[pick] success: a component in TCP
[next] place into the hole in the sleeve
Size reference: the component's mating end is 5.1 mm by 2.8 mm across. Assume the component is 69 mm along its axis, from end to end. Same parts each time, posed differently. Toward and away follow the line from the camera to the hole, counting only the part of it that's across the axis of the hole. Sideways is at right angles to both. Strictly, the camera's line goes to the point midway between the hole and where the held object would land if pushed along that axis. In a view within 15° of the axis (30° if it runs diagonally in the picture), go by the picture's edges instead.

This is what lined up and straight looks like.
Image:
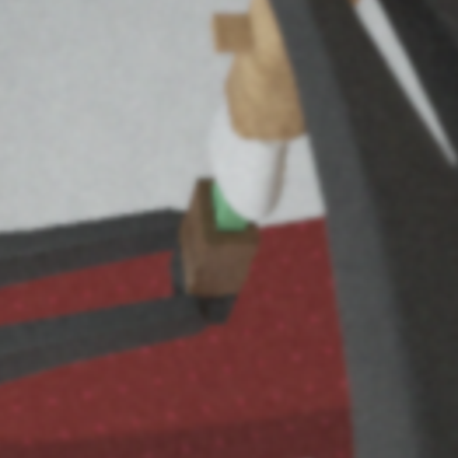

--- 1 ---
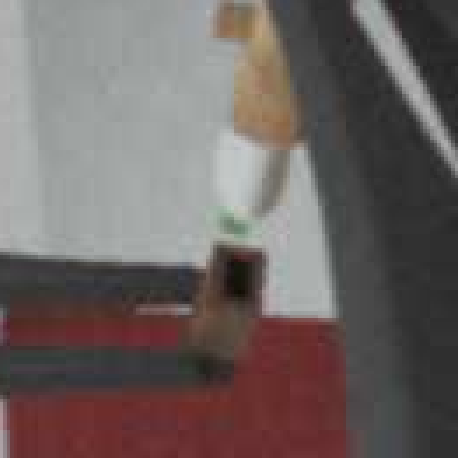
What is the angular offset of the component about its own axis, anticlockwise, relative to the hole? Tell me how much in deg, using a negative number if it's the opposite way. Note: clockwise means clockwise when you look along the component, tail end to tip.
-1.8

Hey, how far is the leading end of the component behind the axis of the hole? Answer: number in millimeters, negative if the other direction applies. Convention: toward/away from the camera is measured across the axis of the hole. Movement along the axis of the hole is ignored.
1.6
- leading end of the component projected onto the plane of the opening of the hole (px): (219, 257)
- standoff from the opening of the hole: 11.1 mm

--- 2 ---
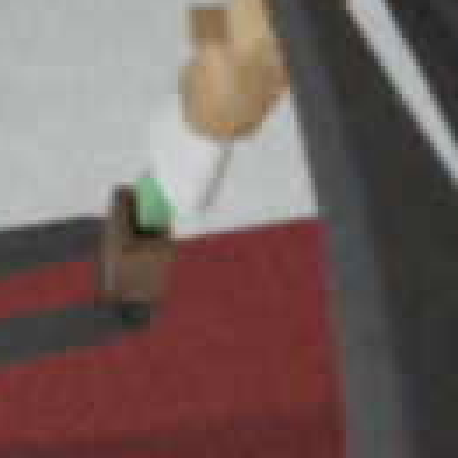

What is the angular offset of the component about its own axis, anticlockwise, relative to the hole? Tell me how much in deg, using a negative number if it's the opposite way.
0.0

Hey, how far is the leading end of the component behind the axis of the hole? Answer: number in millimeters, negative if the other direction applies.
-1.1
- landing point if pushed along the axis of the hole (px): (143, 227)
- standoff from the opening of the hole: 5.4 mm

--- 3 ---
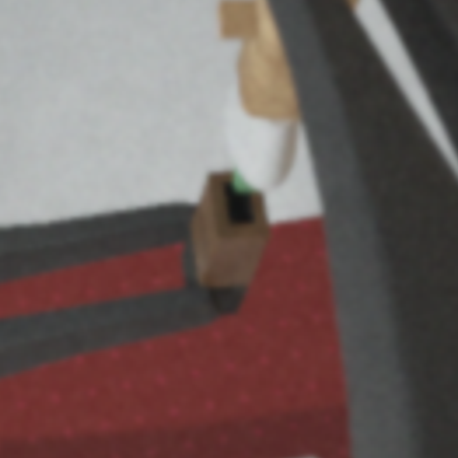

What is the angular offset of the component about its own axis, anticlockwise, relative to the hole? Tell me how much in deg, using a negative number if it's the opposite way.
-3.5

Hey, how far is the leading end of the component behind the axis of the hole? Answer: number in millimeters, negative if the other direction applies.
1.9
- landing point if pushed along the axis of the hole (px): (239, 187)
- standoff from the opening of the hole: 4.4 mm

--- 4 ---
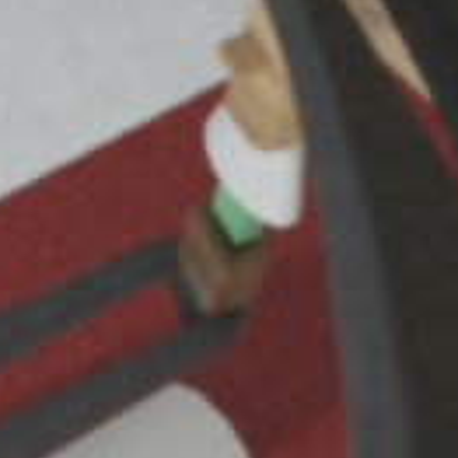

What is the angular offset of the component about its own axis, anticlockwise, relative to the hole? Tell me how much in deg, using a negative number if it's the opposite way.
3.2

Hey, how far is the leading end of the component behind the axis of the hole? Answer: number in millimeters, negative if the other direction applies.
0.0
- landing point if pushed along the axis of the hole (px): (233, 226)
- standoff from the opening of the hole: 1.2 mm

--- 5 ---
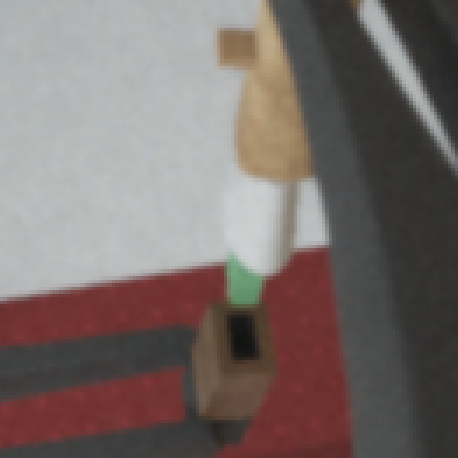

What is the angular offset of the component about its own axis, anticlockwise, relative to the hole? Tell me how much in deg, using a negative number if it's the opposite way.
-5.7

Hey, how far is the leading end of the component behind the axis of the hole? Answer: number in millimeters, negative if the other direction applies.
4.4
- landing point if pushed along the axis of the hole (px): (237, 294)
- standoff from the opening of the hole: 2.4 mm

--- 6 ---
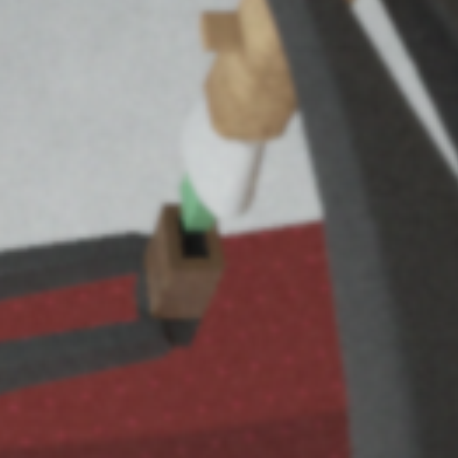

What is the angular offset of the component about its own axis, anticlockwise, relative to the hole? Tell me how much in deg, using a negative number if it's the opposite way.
1.6

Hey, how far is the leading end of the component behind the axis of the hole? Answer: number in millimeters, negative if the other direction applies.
1.4
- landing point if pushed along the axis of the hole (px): (189, 222)
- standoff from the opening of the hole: 3.4 mm

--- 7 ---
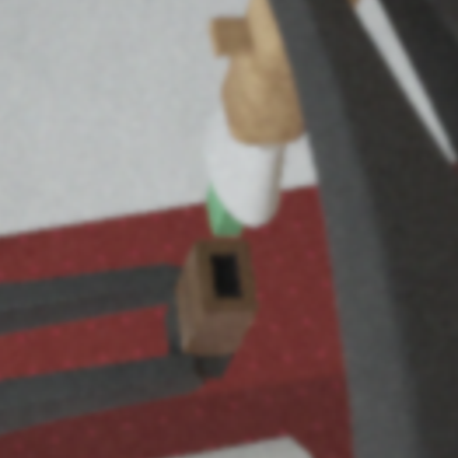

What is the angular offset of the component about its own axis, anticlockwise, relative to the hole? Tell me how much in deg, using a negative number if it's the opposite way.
2.9

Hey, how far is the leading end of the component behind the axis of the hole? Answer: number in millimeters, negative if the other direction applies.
5.1
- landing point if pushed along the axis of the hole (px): (217, 226)
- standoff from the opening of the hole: 2.7 mm
